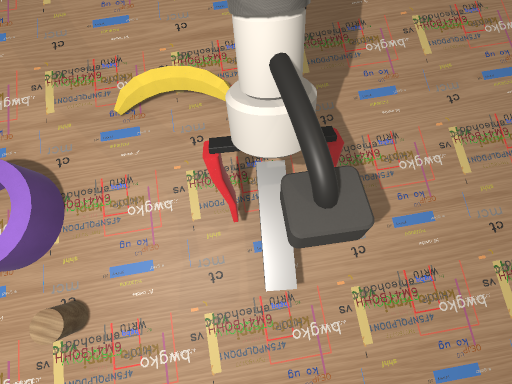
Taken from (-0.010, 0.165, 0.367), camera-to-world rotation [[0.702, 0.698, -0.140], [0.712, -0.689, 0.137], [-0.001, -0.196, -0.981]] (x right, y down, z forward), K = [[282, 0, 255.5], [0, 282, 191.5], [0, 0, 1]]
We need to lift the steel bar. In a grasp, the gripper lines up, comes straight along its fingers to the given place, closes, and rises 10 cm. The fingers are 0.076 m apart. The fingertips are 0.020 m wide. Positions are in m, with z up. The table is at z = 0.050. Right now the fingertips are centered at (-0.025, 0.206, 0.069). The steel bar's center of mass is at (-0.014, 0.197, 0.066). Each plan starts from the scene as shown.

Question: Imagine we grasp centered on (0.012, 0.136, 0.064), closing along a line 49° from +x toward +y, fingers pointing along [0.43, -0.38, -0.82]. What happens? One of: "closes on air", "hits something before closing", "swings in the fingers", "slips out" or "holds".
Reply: hits something before closing

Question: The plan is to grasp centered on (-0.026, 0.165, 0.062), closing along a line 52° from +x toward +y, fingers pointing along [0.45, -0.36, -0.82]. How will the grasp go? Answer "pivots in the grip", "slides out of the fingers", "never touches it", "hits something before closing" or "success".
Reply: hits something before closing

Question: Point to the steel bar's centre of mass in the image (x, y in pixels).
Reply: (274, 224)

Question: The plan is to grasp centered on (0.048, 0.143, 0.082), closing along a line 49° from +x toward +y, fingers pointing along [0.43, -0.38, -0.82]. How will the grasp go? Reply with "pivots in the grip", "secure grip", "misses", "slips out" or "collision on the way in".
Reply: misses

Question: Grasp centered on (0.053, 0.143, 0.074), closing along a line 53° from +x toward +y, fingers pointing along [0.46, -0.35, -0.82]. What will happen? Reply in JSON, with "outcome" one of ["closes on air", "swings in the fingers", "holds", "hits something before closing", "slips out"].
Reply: {"outcome": "closes on air"}

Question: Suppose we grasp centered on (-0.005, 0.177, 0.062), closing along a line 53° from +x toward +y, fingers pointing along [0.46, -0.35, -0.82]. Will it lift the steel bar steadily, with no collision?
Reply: Yes.

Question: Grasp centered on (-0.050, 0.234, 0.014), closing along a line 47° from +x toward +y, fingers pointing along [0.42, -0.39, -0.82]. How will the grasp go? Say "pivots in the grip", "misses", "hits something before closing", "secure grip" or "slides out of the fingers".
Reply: hits something before closing
